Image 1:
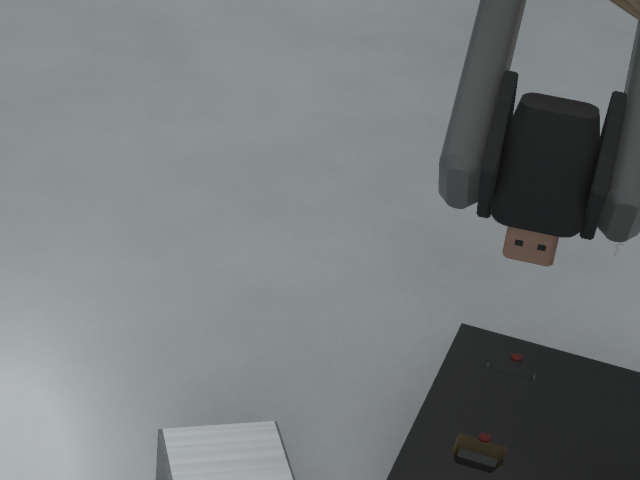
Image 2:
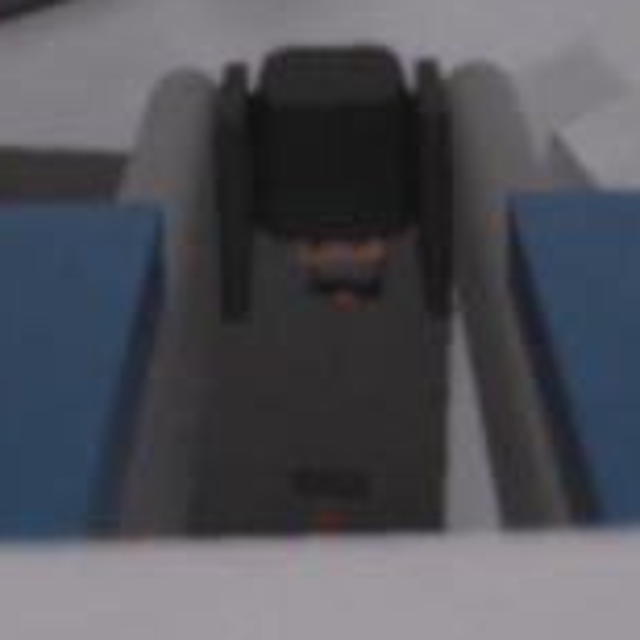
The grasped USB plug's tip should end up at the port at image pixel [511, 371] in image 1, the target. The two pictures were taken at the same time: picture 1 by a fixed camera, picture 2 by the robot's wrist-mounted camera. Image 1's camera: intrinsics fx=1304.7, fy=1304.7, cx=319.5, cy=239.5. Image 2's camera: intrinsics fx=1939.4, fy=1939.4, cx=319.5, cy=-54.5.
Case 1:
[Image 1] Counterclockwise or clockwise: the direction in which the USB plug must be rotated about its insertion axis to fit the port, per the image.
clockwise

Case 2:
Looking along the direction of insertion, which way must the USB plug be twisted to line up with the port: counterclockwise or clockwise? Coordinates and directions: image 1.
clockwise
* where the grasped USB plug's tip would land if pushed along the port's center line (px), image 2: (340, 399)
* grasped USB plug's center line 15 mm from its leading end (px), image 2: (333, 159)
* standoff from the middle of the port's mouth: 28.3 mm
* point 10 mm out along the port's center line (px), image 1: (521, 324)
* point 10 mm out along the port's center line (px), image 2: (328, 434)

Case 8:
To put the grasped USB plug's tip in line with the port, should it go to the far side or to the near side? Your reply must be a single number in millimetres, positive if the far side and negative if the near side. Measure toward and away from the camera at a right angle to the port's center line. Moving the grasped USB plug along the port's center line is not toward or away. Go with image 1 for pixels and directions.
+9.1

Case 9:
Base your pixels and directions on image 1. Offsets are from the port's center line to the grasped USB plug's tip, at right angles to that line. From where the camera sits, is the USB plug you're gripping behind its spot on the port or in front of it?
In front
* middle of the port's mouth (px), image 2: (330, 481)
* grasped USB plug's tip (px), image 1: (527, 259)
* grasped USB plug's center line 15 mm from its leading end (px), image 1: (544, 177)
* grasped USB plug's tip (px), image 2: (336, 252)
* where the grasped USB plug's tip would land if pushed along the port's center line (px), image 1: (497, 398)
